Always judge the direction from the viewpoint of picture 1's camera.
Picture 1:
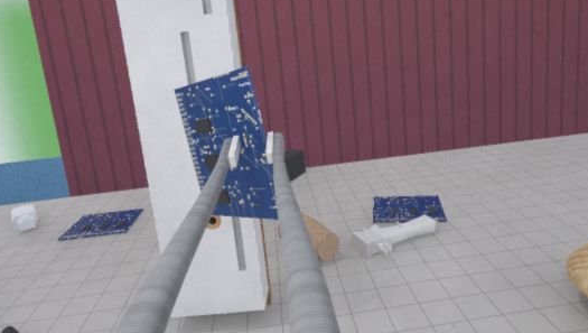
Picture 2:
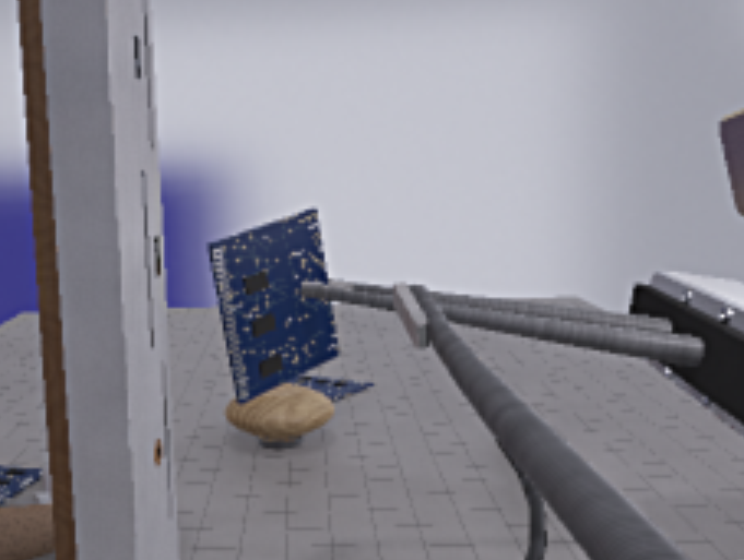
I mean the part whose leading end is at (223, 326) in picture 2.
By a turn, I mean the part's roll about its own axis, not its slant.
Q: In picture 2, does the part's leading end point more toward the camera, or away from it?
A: Toward
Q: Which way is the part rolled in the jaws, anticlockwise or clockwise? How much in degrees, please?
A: Anticlockwise, 10 degrees
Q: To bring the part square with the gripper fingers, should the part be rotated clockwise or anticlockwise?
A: Clockwise
